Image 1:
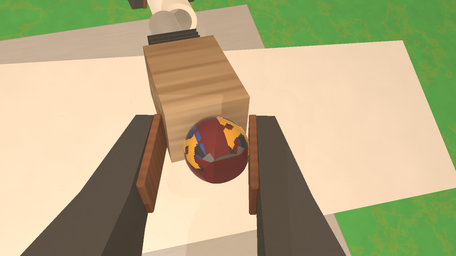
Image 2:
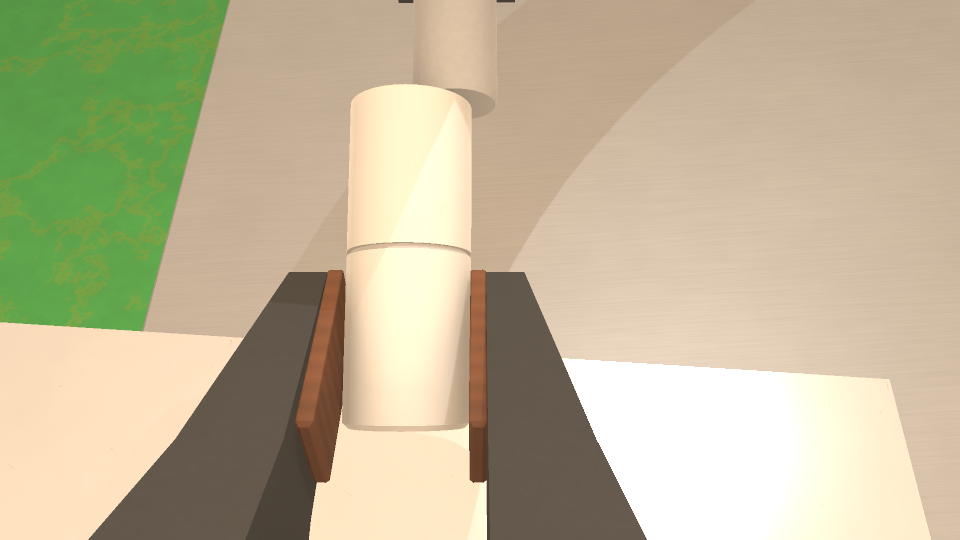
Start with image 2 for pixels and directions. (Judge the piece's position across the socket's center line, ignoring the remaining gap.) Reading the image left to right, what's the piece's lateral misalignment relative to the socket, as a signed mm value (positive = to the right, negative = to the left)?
+5.9 mm

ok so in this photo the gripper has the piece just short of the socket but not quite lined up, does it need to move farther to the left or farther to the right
farther to the left

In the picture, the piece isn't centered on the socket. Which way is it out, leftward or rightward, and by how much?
Rightward, 5.9 mm

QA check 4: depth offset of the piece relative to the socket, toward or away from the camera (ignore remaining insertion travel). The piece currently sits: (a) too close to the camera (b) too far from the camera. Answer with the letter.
a
